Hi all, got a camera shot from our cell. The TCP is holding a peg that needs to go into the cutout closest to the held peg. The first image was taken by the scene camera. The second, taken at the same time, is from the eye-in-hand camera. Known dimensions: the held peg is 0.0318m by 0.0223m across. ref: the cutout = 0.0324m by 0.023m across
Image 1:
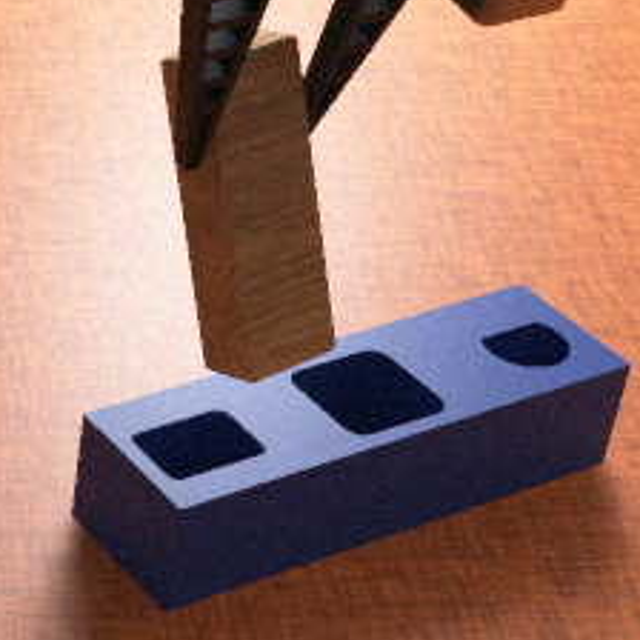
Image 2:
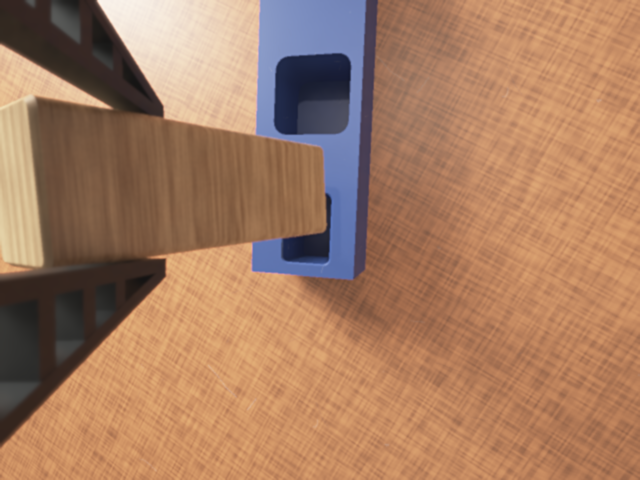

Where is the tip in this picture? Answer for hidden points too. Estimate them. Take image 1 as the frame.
[270, 359]
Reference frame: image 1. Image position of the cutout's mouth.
[198, 443]
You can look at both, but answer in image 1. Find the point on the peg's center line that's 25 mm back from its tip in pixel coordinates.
[259, 276]
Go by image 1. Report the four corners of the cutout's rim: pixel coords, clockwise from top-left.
[129, 436], [221, 408], [267, 451], [174, 480]
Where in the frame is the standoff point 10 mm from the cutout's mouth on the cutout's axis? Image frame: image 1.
[202, 415]
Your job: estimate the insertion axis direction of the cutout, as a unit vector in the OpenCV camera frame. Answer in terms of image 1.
[-0.02, 0.80, 0.60]
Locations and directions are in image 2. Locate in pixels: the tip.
[302, 190]
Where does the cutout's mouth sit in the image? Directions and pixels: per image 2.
[306, 228]
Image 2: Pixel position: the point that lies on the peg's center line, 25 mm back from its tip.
[256, 190]
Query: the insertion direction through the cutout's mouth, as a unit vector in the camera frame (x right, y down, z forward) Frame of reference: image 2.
[0.24, -0.04, 0.97]
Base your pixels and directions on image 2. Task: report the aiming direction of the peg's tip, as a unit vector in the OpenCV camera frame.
[0.55, -0.10, 0.83]
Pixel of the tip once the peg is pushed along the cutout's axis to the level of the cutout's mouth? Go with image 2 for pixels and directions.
[322, 195]
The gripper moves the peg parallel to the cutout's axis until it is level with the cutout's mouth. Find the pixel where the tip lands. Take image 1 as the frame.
[255, 443]
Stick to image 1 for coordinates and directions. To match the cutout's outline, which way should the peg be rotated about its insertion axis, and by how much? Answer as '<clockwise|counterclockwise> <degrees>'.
clockwise 3
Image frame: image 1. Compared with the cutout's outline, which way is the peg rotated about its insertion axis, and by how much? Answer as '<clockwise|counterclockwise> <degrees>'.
counterclockwise 3
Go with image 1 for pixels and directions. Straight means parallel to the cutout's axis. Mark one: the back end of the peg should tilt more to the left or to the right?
right
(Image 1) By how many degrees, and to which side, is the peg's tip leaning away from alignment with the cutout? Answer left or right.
16 degrees, right
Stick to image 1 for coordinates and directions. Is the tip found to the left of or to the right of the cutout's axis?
right
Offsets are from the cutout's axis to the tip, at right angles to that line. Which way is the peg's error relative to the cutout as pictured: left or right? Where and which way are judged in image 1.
Right
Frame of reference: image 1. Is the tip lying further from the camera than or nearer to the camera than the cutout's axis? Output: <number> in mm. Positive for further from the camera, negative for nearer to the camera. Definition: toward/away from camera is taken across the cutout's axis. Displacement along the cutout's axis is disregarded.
4.8
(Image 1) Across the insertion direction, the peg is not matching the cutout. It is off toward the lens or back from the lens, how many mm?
Back from the lens, 4.8 mm.
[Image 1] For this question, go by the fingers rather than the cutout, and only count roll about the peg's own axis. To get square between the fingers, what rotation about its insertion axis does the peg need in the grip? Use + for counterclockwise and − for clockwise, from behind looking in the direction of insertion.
2°
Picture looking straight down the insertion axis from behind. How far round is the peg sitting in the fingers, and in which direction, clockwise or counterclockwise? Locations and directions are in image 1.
2° clockwise
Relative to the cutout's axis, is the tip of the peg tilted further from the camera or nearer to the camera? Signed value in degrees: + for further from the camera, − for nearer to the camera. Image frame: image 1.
-12
